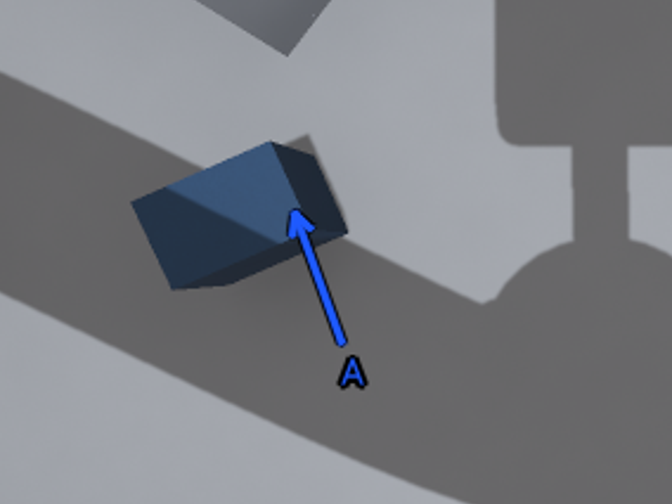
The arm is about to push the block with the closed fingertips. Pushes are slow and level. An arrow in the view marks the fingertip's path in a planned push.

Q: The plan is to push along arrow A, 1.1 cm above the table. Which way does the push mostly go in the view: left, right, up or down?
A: up

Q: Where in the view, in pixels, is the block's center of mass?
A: (247, 218)

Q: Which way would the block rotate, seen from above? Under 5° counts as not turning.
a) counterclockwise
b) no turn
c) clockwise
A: a
